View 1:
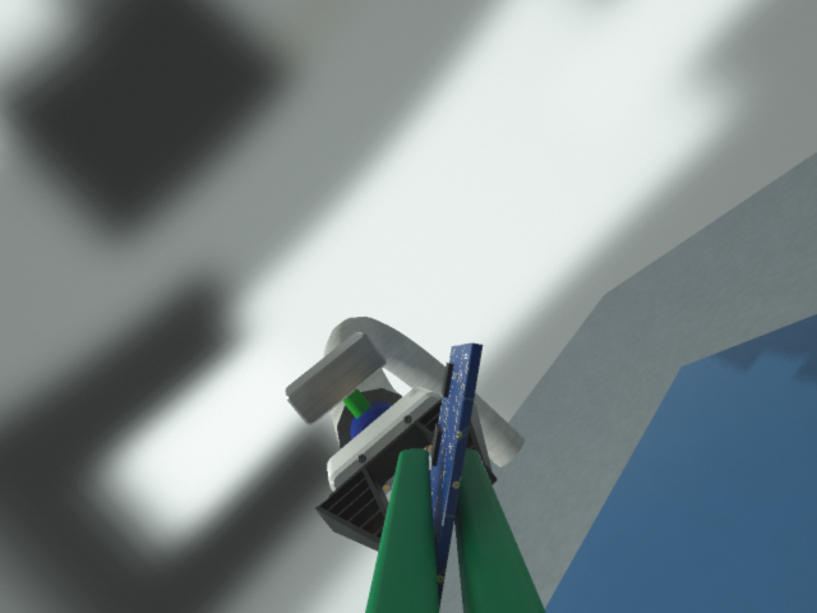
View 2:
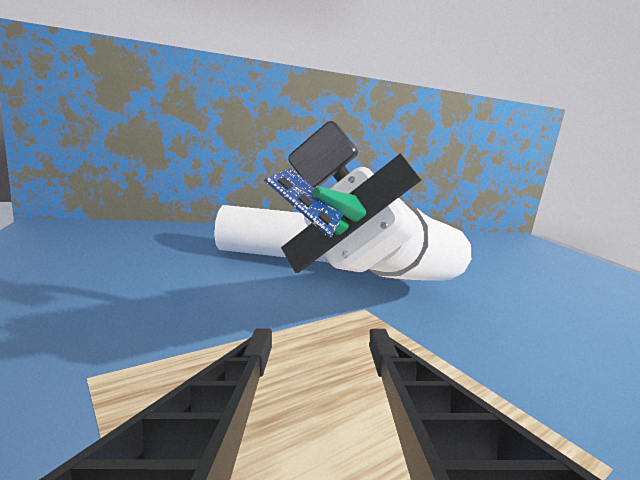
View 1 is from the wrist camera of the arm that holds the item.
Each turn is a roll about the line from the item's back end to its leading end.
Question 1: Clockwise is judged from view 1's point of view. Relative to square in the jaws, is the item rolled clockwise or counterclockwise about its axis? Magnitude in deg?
Clockwise, 10°
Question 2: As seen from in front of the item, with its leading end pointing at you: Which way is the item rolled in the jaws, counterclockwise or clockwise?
Counterclockwise
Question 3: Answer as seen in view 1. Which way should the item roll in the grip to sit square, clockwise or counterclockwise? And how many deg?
Counterclockwise, 10°
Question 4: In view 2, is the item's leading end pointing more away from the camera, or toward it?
Toward
